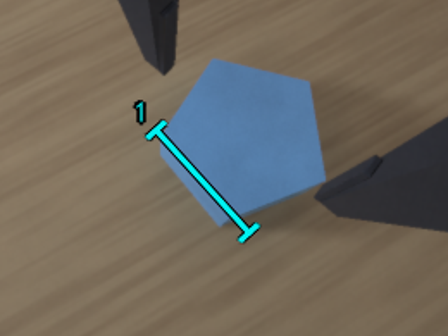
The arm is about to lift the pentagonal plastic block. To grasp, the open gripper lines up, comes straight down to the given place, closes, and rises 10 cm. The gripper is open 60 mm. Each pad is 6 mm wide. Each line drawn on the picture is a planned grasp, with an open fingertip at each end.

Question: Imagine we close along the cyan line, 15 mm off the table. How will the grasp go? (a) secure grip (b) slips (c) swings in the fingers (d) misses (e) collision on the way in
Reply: a
